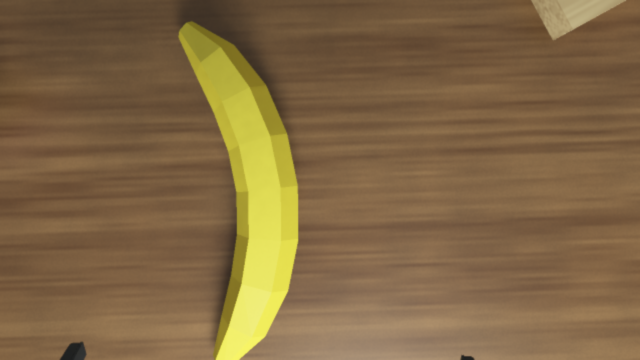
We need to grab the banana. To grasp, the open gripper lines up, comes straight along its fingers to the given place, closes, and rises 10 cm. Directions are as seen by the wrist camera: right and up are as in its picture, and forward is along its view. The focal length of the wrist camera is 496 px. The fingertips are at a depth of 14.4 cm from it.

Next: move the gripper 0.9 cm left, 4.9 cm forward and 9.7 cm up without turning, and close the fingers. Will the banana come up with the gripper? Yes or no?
No
